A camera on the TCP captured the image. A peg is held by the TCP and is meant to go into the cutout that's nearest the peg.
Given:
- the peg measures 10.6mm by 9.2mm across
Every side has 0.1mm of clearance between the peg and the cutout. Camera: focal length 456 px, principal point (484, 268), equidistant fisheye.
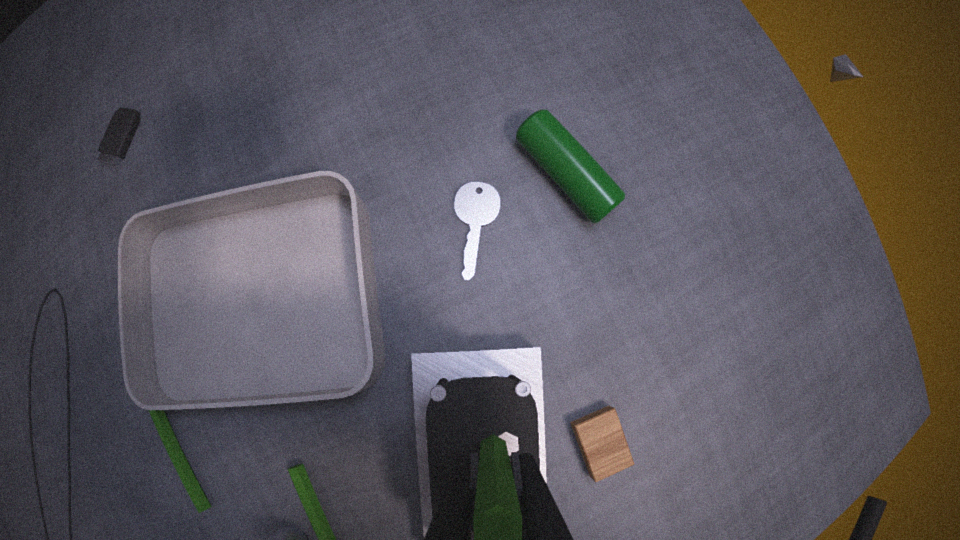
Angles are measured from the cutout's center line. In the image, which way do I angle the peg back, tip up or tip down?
Tip up

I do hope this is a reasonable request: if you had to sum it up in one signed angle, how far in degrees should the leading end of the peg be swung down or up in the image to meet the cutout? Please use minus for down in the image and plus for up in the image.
+2.3°

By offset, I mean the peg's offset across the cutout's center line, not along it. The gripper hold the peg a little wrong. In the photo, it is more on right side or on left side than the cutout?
Left side

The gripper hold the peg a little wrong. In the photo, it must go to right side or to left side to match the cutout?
Right side

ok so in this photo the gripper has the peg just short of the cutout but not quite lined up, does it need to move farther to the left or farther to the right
farther to the right

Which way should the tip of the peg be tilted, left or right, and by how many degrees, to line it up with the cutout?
Left, 2.8 degrees

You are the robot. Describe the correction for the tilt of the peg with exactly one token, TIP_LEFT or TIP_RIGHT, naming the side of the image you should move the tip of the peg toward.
TIP_LEFT

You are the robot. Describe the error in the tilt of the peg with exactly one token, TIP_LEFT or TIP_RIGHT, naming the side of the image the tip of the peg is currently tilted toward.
TIP_RIGHT

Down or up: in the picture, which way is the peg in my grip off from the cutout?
up
